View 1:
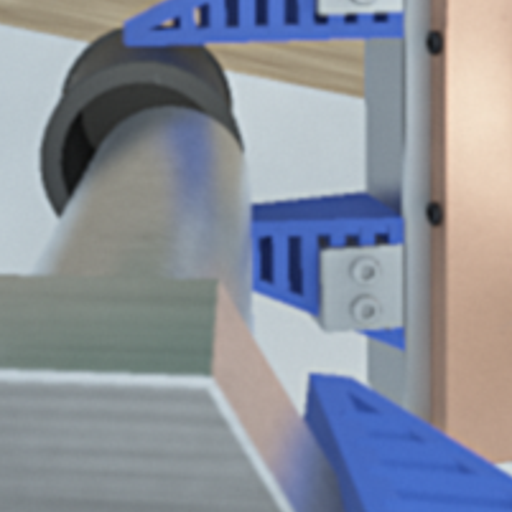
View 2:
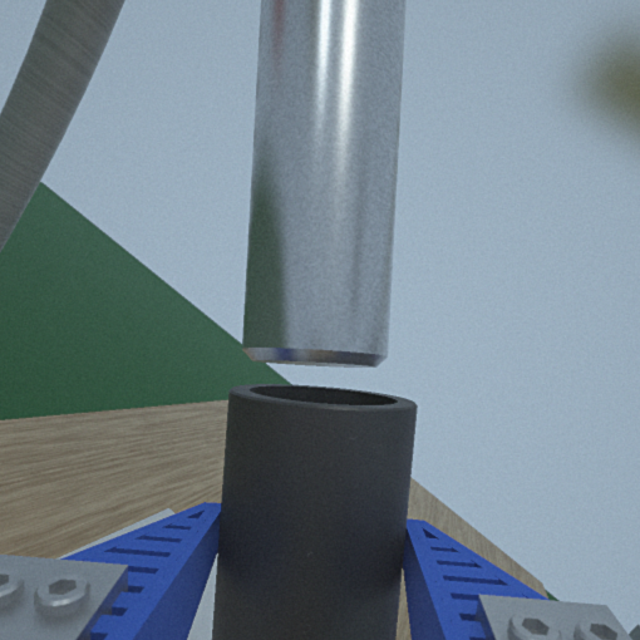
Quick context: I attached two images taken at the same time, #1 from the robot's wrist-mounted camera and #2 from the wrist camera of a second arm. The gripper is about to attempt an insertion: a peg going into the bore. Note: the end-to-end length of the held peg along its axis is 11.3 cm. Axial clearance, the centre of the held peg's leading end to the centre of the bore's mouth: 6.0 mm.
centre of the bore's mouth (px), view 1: (141,162)
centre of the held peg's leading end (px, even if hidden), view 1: (171,180)
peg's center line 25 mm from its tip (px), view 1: (160,225)
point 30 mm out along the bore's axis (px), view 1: (138,206)
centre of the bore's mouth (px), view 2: (323,394)
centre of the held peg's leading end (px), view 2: (314,364)
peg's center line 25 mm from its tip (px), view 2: (322,229)
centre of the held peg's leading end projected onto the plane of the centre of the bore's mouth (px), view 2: (312,396)
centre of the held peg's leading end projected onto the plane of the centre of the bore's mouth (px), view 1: (171,173)

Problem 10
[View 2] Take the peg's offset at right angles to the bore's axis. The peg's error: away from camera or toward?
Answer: Toward the camera.

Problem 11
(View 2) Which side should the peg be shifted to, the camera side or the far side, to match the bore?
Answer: The far side, 5.0 mm.

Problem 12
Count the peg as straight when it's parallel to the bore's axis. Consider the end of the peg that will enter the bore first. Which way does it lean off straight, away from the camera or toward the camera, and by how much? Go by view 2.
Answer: Toward the camera, 4.5°

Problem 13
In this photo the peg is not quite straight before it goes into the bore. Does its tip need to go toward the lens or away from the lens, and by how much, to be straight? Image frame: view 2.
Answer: Away from the lens, 4.5°

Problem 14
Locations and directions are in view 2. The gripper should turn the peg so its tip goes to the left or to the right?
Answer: So the tip goes to the left.

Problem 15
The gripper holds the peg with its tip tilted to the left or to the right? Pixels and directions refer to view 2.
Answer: The tip is tilted to the right.
